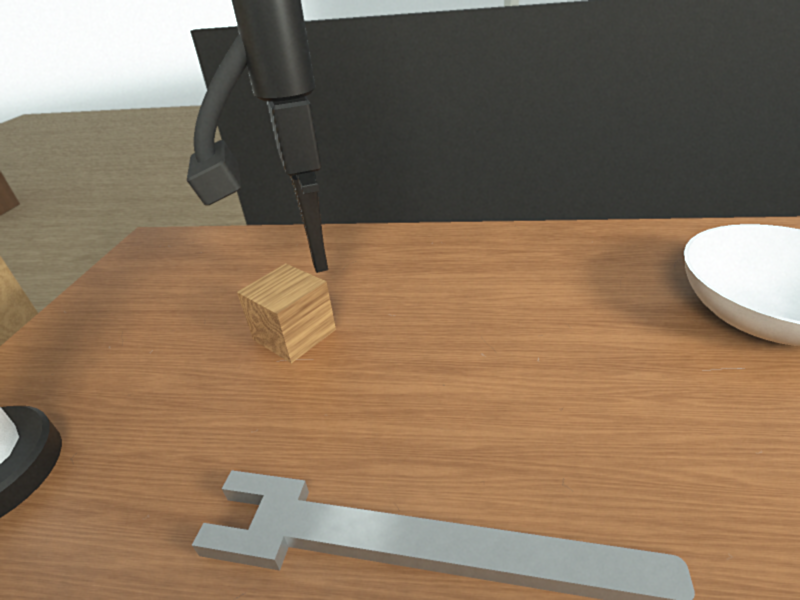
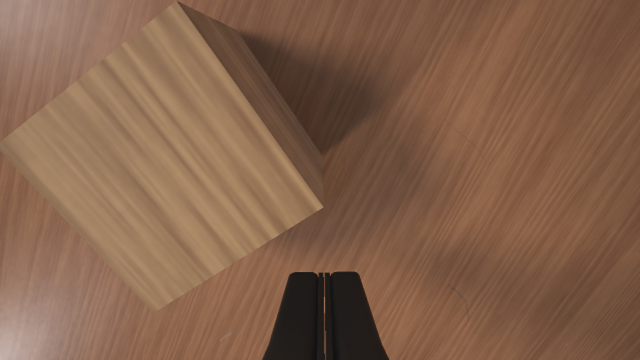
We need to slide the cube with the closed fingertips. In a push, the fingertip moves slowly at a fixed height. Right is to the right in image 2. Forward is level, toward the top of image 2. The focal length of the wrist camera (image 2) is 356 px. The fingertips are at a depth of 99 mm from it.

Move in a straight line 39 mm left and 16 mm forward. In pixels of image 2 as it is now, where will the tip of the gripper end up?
(176, 239)

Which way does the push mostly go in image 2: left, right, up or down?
left

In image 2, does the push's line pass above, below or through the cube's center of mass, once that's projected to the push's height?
Below it

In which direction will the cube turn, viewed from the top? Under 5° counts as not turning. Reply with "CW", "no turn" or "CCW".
CW

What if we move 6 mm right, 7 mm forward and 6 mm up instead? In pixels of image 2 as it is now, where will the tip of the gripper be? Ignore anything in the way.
(346, 280)
